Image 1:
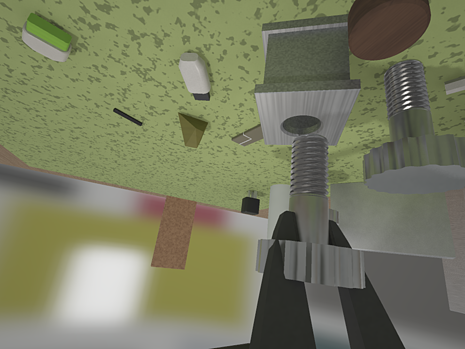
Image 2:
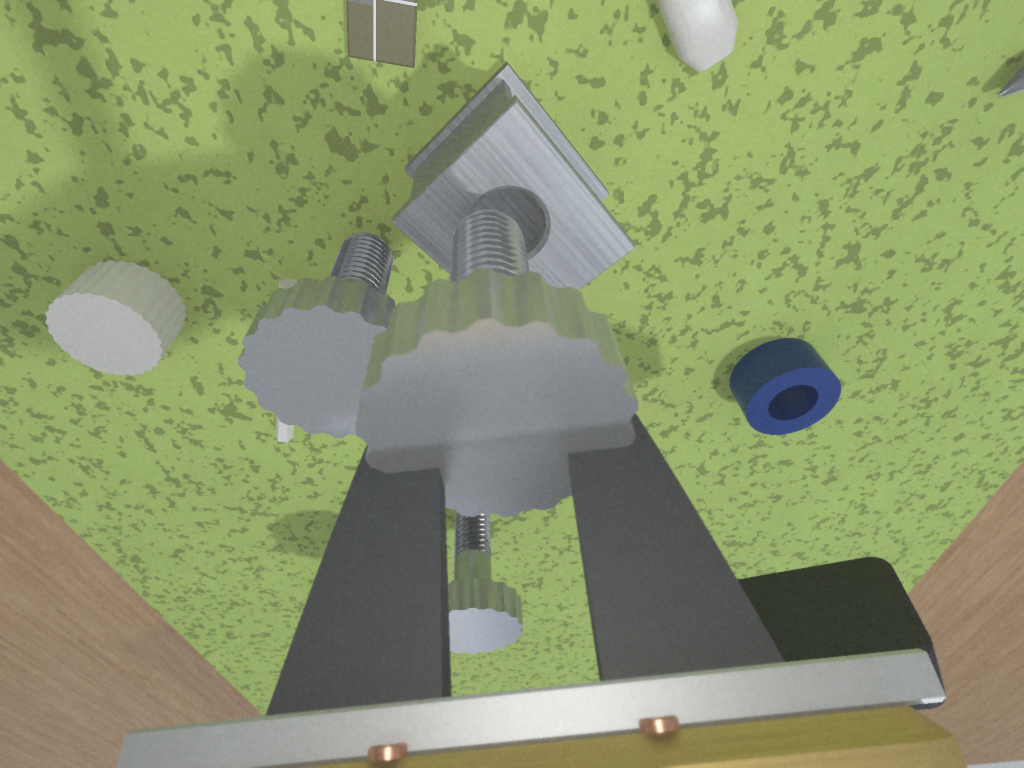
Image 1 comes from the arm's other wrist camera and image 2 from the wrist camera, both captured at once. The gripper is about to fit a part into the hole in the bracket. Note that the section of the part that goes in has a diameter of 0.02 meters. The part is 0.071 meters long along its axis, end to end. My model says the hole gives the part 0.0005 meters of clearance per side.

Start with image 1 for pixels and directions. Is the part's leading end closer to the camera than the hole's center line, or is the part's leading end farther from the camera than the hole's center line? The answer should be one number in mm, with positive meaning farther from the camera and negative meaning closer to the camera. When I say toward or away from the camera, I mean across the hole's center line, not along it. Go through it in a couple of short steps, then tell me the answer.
Image 1: tip at (309, 141), hole at (301, 127)
Image 2: tip at (488, 242), hole at (508, 227)
Let g be the gap along the axis, d the offset away from image 1's camera, and s the offset to the right in image 1
s ≈ 4.8 mm
In image 1 it looks 8.1 mm out along the axis: 0.86 g + 0.51 d - 0.01 s = 8.1
In image 2 it looks 3.2 mm out along the axis: 0.43 g - 0.71 d + 0.56 s = 3.2
Solving: g = 7.3 mm, d = 3.7 mm
Answer: 3.7
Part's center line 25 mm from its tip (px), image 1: (308, 183)
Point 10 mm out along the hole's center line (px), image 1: (300, 142)
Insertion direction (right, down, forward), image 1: [0.13, -0.94, 0.32]
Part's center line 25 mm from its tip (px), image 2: (490, 291)
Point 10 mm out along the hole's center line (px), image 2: (510, 244)
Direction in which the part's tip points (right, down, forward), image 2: [-0.06, -0.66, 0.75]
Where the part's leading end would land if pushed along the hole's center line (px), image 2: (487, 230)
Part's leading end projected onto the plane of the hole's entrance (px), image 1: (310, 130)
